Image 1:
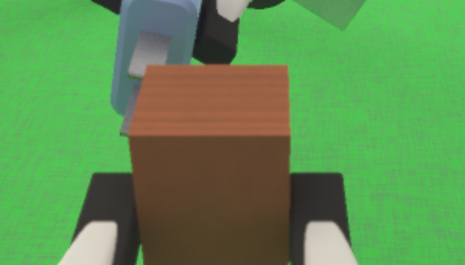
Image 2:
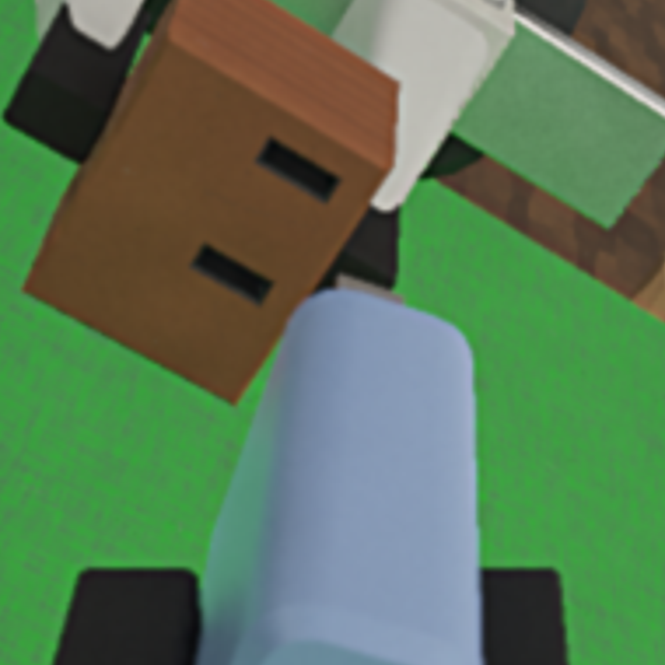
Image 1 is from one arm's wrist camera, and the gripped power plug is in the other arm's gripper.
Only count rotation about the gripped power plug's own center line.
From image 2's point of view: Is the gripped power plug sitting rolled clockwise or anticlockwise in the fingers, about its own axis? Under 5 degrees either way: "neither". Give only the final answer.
Clockwise

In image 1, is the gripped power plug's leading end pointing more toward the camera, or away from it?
Toward
